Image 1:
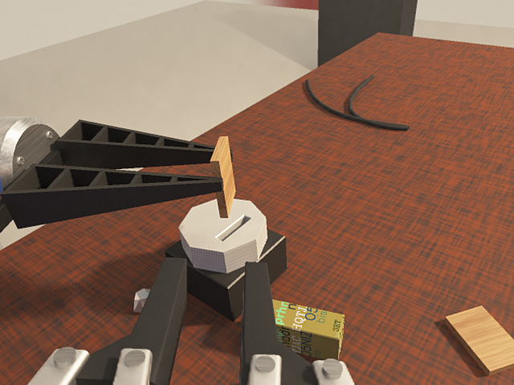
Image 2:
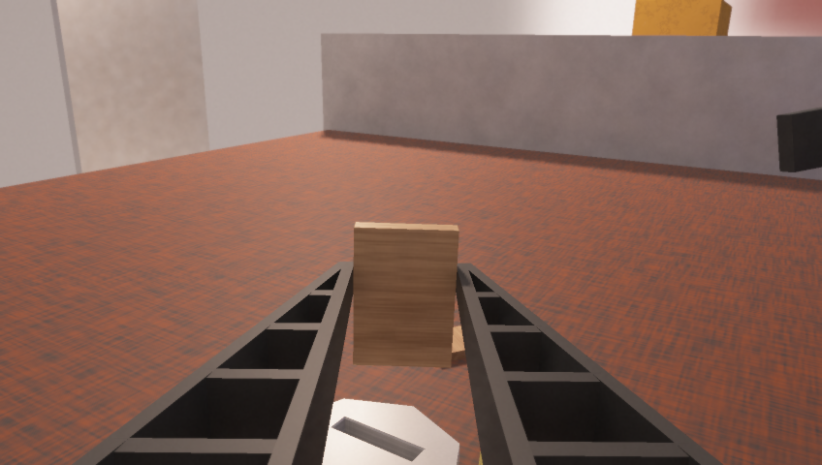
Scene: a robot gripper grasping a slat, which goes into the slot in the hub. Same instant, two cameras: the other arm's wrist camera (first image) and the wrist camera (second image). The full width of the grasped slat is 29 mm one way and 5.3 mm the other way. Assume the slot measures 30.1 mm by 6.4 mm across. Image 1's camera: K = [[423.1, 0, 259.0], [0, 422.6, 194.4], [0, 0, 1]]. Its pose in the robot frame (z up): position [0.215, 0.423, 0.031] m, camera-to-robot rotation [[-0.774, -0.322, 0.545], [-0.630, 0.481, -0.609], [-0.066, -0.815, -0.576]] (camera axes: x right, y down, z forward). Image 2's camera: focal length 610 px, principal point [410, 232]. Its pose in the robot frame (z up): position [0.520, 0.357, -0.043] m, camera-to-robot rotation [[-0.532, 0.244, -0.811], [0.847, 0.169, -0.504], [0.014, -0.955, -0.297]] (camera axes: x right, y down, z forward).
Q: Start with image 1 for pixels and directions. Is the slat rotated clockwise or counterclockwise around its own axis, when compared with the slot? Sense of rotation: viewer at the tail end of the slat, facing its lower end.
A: Counterclockwise
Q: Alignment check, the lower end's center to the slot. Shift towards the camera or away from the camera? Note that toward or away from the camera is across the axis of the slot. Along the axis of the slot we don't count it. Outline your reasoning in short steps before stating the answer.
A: Image 1: lower end at [228, 204], slot at [233, 227]
Image 2: lower end at [402, 362], slot at [376, 437]
Let g be the gap along the axis, d the offset away from image 1's camera, and s the offset to the right in image 1
s ≈ -1.7 mm
In image 1 it looks 15.8 mm out along the axis: 0.78 g + 0.63 d = 15.8
In image 2 it looks 7.7 mm across the axis (right is positive): -0.98 d - 0.2 s = 7.7
Solving: g = 26.3 mm, d = -7.5 mm
So: Away
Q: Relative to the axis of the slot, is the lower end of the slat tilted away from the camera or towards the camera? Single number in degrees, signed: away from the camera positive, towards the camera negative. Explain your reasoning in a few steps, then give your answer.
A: Lower end at [228, 204]
30 mm back along its center line: [222, 166]
If it were straight, that would be at [222, 165]
The difference has a component of 0.4 px towards the camera
At about 0.82 px/mm, that's 0.4 / 0.82 = 0.5 mm
Its tail end leans asin(0.5 / 30) = 1° that way, so its lower end points away from the camera
So: +1
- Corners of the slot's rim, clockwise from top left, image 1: [216, 237], [244, 215], [250, 218], [222, 240]
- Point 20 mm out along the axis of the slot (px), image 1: [230, 205]
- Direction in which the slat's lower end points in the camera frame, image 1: [0.08, 0.80, 0.59]
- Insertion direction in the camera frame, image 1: [0.07, 0.82, 0.58]
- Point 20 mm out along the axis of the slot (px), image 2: [376, 381]
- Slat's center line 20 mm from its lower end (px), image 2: [404, 301]
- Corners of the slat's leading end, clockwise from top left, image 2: [354, 356], [449, 359], [450, 368], [353, 365]
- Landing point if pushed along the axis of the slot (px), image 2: [401, 437]
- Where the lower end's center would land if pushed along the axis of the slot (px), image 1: [232, 234]
